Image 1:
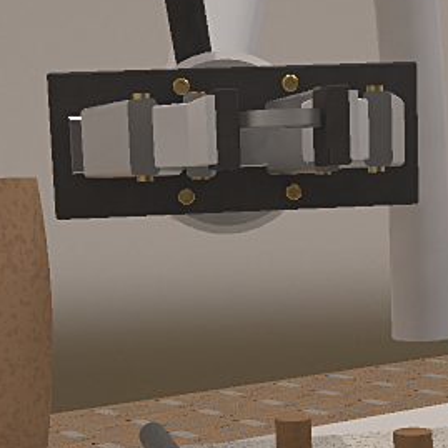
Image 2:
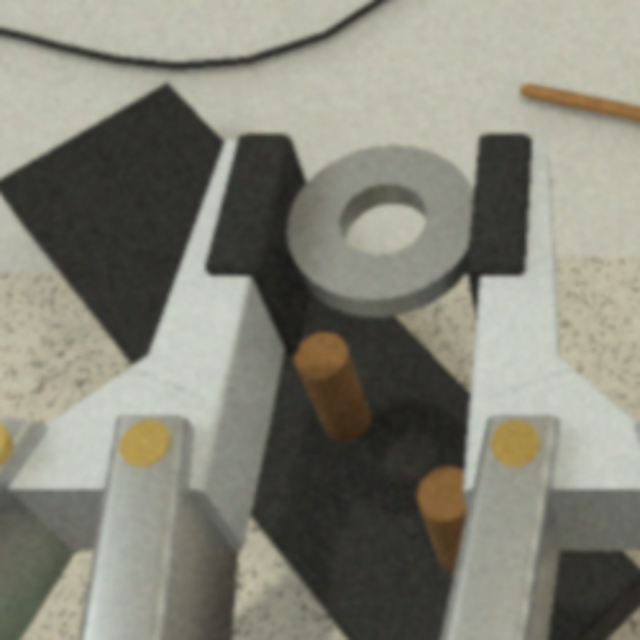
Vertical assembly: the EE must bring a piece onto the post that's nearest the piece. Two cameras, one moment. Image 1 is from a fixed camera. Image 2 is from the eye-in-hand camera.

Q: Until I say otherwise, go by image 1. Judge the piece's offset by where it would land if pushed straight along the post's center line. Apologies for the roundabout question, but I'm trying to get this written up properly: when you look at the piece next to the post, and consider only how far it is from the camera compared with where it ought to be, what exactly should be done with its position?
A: Move it farther from the camera
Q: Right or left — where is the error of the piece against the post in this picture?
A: Left
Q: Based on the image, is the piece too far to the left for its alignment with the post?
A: Yes
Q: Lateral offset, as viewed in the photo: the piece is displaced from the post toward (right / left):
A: Left
